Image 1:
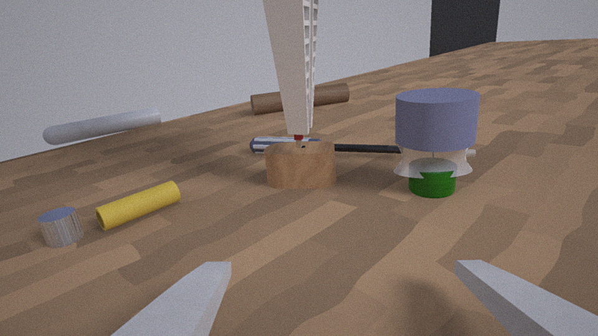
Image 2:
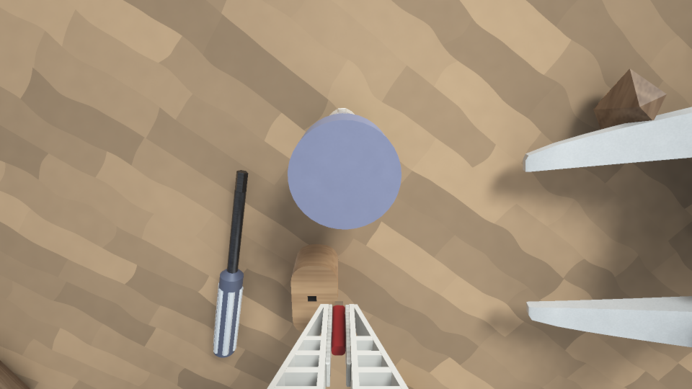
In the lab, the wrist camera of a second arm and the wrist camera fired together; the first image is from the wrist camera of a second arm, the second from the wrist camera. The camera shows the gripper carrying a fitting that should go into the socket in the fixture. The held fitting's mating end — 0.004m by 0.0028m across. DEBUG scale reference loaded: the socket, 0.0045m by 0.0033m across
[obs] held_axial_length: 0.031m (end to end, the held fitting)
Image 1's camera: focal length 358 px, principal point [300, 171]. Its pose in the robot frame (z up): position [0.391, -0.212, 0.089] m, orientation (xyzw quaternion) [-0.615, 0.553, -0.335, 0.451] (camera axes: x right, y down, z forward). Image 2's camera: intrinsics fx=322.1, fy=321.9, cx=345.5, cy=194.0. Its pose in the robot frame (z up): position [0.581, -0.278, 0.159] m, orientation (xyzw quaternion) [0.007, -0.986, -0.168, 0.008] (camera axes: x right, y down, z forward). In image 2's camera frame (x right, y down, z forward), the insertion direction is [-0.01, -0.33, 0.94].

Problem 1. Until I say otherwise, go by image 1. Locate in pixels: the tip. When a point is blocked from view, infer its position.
[299, 147]

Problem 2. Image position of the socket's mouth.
[302, 146]

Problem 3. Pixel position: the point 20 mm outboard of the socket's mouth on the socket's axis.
[299, 114]

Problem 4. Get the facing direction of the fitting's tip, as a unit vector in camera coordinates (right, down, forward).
[0.05, 0.92, 0.38]

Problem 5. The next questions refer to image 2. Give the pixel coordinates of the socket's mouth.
[312, 298]

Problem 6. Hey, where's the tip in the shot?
[338, 303]

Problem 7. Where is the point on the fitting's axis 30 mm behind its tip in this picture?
[338, 348]

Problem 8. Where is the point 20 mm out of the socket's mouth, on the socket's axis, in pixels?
[308, 327]

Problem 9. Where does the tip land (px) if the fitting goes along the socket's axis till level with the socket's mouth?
[339, 297]

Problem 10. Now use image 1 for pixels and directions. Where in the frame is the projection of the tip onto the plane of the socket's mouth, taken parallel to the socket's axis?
[299, 154]

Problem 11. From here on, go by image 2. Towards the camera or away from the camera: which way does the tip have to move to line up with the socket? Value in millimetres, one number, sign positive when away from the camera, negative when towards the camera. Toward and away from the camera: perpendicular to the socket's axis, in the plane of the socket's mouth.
1.5

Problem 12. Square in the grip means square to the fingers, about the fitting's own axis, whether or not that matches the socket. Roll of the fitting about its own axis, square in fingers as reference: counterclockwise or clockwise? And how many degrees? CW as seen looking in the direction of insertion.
Unclear from this view: probably between 28.0 deg clockwise and 8.0 deg counterclockwise. I'd look again from closer, or from another side.

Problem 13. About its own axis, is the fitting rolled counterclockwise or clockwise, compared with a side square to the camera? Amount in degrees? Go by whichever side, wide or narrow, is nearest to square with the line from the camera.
Can't tell exactly from this view: somewhere between 22.0 deg clockwise and 14.0 deg counterclockwise. I'd look again from closer, or from another side.

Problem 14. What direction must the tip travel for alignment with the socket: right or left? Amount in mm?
left, 13.6 mm

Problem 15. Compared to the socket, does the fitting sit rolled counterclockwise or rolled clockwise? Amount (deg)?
Can't tell exactly from this view: somewhere between 27.0 deg clockwise and 9.0 deg counterclockwise. I'd look again from closer, or from another side.

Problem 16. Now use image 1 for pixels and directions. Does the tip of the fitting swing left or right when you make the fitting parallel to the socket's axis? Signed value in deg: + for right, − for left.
2.3

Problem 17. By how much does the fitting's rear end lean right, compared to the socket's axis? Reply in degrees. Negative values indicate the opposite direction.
2.3
